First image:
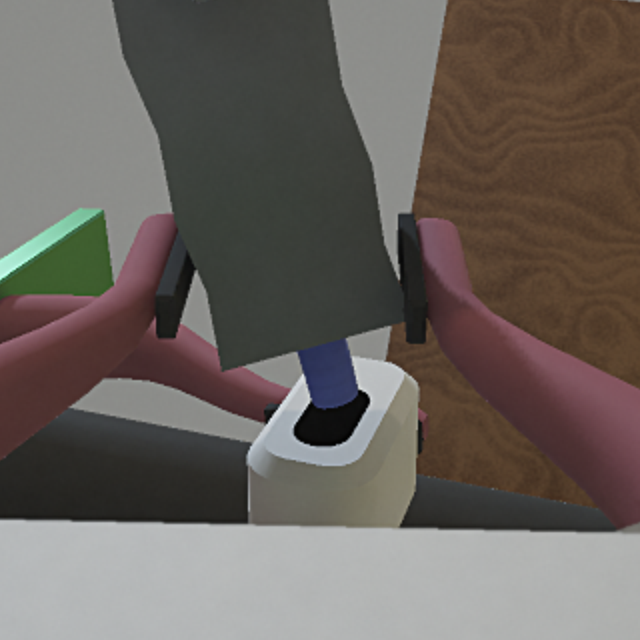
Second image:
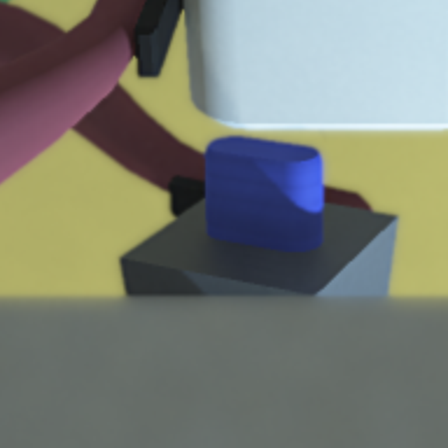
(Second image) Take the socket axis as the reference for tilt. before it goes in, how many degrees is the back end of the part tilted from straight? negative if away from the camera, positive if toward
+16°

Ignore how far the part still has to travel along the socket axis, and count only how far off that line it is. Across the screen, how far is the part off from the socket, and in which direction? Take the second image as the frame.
6 mm to the left

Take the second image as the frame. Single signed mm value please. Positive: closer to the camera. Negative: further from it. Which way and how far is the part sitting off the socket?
-3

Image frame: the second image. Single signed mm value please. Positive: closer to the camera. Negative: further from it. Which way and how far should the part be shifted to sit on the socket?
3

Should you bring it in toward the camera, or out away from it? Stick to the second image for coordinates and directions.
In toward the camera
